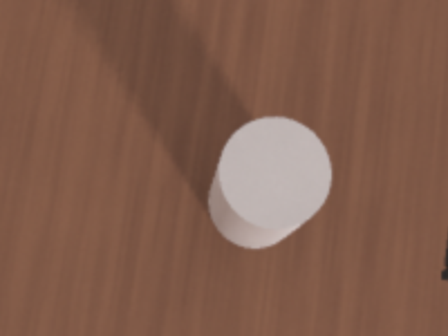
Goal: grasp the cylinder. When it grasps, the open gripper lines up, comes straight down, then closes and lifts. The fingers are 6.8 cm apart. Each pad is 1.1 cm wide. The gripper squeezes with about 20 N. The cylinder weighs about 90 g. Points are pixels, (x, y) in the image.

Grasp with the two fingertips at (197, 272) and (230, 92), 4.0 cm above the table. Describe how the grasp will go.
It slips out as the fingers close.
